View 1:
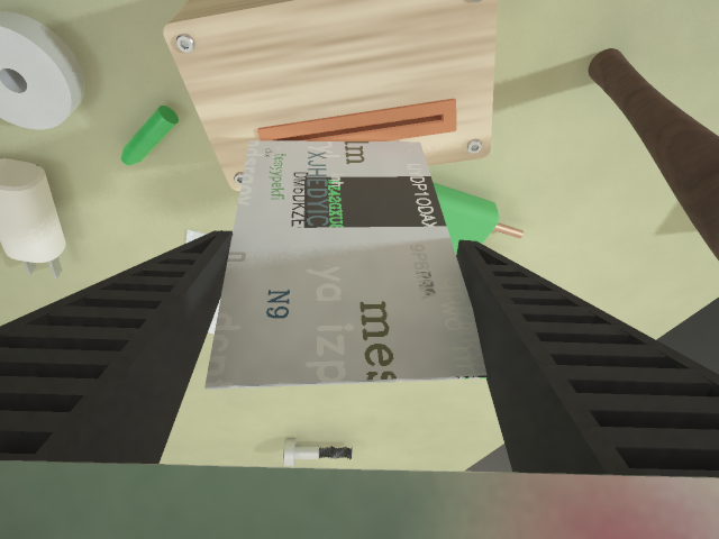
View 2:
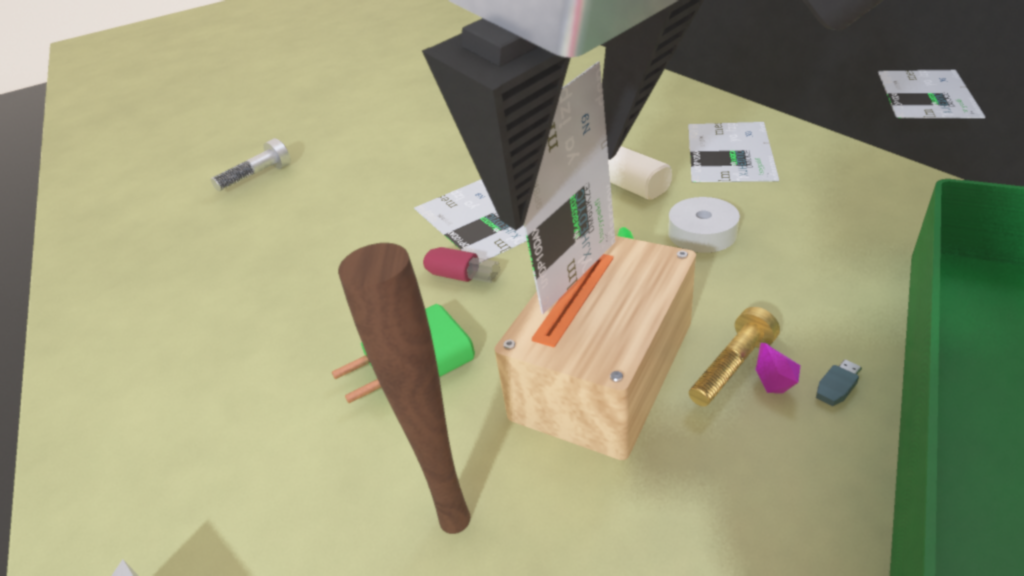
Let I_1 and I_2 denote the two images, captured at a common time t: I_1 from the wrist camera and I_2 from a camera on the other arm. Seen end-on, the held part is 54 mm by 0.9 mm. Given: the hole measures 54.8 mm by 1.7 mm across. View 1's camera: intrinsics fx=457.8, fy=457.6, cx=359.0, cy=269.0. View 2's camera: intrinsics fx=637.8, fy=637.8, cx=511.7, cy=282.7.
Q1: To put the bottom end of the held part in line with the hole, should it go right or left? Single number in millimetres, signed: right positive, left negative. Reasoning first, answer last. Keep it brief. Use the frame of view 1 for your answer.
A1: Tip at (336, 142), hole at (356, 130)
Gap along the axis ≈ 5.2 mm
Pushed straight in, it lands at (336, 134)
Its miss has a component of 19.7 px left
Scale that way ≈ 3.09 px/mm
Offset = 19.7 / 3.09 = 6.4 mm
Final answer: +6.4
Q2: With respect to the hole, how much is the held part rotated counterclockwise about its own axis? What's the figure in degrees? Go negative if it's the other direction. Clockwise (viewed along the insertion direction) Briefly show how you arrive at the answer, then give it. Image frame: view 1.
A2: Across its tip, its midline runs from (254, 141) to (415, 142)
Matched to the hole, that would run from (257, 156) to (416, 127)
So it's rolled about 12° clockwise
Final answer: -12
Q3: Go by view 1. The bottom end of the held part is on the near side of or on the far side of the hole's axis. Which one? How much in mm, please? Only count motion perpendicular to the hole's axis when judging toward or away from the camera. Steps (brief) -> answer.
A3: View 1: tip at (336, 142), hole at (356, 130)
View 2: tip at (580, 276), hole at (575, 294)
Let g be the gap along the axis, d the offset away from view 1's camera, and s the offset to the right in view 1
s ≈ -6.4 mm
In view 1 it looks 3.7 mm out along the axis: 0.48 g + 0.88 d + 0.04 s = 3.7
In view 2 it looks 7.8 mm out along the axis: 0.77 g + 0.41 d - 0.49 s = 7.8
Solving: g = 5.2 mm, d = 1.7 mm
Final answer: Far side, 1.7 mm
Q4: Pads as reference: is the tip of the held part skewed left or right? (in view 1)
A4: Left
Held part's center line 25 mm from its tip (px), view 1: (339, 189)
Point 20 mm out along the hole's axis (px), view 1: (355, 164)
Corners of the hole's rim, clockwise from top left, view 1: (275, 140), (440, 115), (440, 120), (277, 144)
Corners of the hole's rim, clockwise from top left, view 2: (597, 259), (600, 260), (549, 334), (546, 333)
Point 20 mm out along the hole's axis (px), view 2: (572, 257)
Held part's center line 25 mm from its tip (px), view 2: (574, 231)
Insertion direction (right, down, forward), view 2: [0.12, 0.78, 0.62]
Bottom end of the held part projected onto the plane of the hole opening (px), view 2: (580, 285)
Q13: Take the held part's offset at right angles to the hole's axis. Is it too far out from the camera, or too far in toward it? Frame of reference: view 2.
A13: Too far out from the camera, 5.9 mm.
